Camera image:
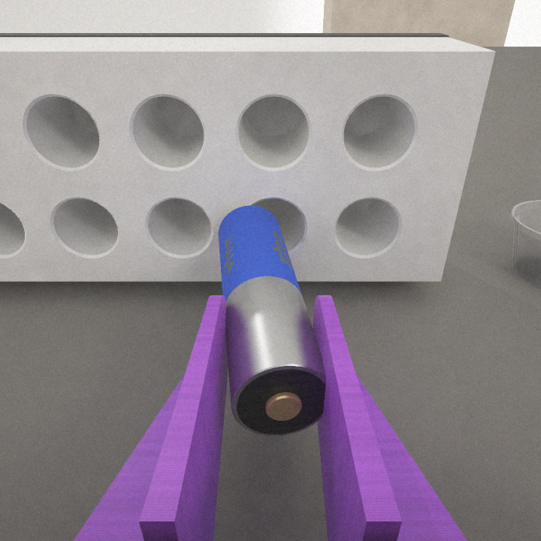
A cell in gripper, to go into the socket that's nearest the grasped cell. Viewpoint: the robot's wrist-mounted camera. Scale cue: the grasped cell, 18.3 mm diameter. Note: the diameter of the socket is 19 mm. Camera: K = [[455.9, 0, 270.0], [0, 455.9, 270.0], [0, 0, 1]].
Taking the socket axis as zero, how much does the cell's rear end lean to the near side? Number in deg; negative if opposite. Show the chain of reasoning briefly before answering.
If it were straight, the cell would be seen about 28° from end-on
It's seen about 28° from end-on
Its rear end leans 28 - 28 = 0°
Answer: 0

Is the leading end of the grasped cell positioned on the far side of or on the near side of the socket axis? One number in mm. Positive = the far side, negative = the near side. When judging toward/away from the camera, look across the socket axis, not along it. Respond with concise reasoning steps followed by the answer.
Leading end at (249, 233), socket at (273, 229)
Gap along the axis ≈ 2.4 mm
Pushed straight in, it lands at (249, 229)
Its miss has a component of 1.5 px to the far side
Scale that way ≈ 2.98 px/mm
Offset = 1.5 / 2.98 = 0.5 mm
Answer: 0.5

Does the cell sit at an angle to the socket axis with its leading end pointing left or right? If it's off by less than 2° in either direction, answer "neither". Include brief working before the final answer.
Leading end at (249, 233)
50 mm back along its center line: (271, 346)
If it were straight, that would be at (239, 347)
The difference has a component of 32.2 px right
At about 4.91 px/mm, that's 32.2 / 4.91 = 6.6 mm
Its rear end leans asin(6.6 / 50) = 8° that way, so its leading end points left
Answer: Left
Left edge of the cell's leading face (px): (218, 234)
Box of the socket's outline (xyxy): [241, 199, 304, 256]
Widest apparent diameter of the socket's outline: 63 px
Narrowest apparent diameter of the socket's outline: 56 px
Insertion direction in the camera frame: [0.00, -0.53, 0.85]
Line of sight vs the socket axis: 27°
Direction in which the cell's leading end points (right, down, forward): [-0.13, -0.53, 0.84]
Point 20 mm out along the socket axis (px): (273, 263)
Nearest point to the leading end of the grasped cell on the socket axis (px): (273, 232)
